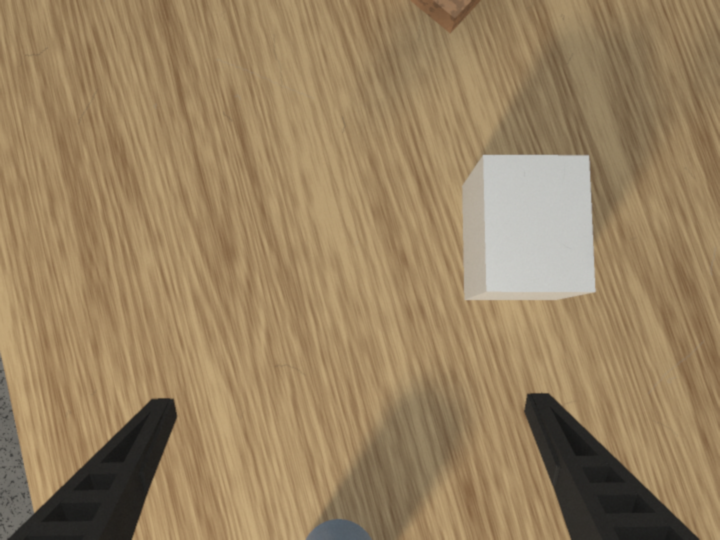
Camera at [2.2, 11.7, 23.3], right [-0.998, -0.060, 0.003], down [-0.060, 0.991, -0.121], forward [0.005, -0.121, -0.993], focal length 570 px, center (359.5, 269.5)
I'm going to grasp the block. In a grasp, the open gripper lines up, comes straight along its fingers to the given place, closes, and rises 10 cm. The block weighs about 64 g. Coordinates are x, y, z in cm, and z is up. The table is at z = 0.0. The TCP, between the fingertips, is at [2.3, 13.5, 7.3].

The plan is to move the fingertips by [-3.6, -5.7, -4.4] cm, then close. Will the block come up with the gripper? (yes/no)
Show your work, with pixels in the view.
Open fingertips: [328, 238] and [592, 235]
Their height above the table: 2.9 cm
Way in: clear.
The fingers overlap it by 1.6 cm from their tips.
Width at the pads: 3.6 cm
Once gripped, the pads press on it head-on.
Weight: about 64 g
Center of mass: [521, 233]
The pads can hold that.
Answer: yes

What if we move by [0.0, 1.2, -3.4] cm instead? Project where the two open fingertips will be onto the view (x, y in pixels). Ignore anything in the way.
[204, 431] and [494, 427]

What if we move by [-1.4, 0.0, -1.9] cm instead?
[241, 402] and [553, 398]

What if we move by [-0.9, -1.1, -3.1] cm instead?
[235, 365] and [526, 361]

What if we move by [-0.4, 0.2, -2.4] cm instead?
[213, 405] and [516, 401]

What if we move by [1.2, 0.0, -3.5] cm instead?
[173, 392] and [459, 388]

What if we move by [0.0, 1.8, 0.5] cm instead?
[163, 478] and [529, 472]
